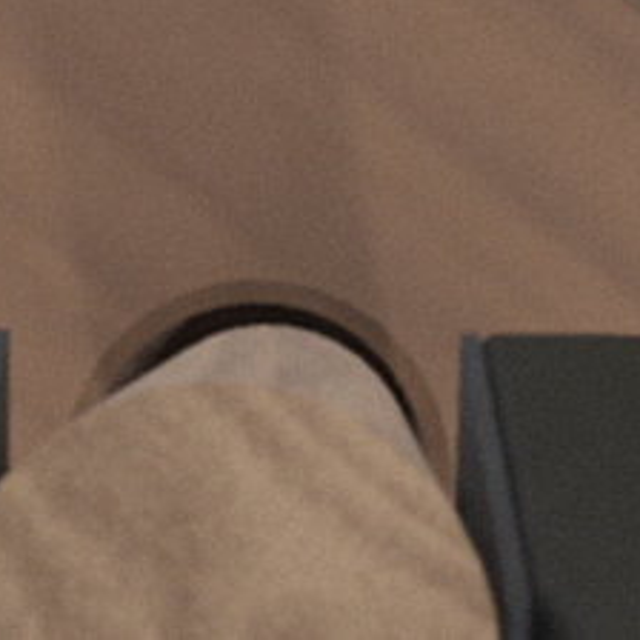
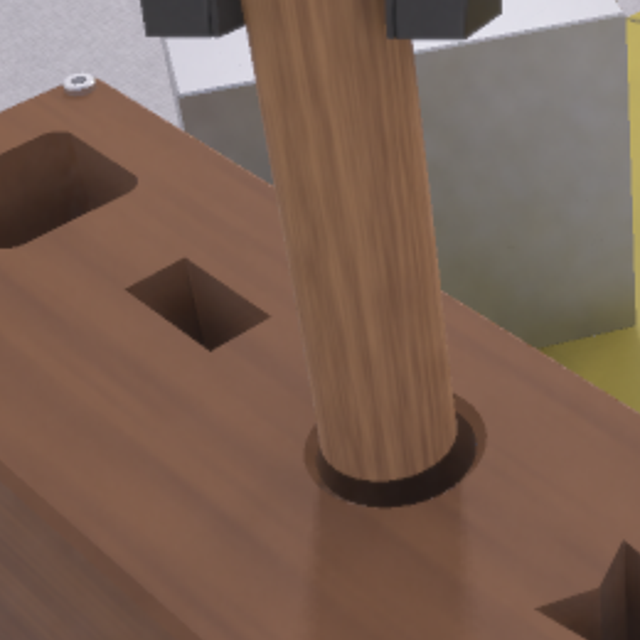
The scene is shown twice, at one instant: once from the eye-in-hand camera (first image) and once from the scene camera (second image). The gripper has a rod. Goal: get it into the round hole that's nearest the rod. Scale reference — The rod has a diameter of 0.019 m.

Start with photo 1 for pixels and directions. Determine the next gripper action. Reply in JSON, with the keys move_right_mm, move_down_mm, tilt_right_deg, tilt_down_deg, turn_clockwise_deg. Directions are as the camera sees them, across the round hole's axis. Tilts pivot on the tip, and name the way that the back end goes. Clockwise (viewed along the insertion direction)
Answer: {"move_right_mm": -0.8, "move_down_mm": 0.2, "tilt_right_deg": 0, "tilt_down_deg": 0, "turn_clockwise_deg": 0}
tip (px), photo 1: (267, 474)
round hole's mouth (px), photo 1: (256, 476)
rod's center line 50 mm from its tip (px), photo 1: (248, 545)
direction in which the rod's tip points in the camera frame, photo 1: [0.01, 0.13, 0.99]
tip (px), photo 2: (388, 433)
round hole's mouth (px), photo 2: (395, 443)
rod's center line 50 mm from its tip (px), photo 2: (344, 129)
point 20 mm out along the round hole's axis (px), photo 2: (379, 332)
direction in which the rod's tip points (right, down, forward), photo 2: [0.02, 0.80, 0.60]
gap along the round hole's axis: 2.0 mm
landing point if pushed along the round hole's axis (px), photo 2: (390, 444)
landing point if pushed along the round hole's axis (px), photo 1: (267, 472)
